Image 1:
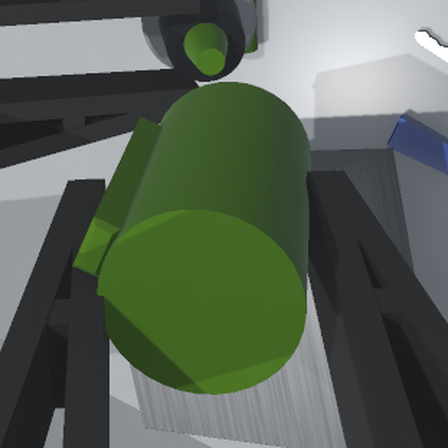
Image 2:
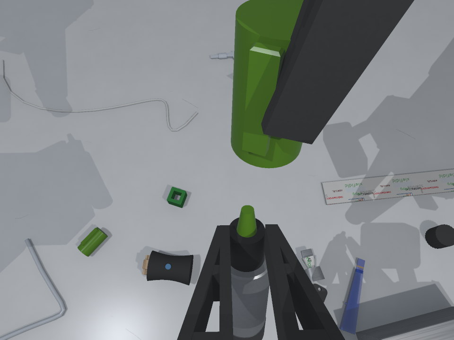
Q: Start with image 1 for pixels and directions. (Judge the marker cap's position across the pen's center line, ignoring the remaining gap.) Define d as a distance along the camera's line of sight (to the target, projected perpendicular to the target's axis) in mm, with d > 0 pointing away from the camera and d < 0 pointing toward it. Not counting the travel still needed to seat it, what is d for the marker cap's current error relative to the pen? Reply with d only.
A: 4
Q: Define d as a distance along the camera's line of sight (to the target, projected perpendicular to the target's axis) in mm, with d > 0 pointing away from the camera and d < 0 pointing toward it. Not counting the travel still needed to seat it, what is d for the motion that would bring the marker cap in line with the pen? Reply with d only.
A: -4
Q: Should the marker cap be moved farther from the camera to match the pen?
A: No
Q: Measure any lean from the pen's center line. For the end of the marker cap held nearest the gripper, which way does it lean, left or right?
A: left
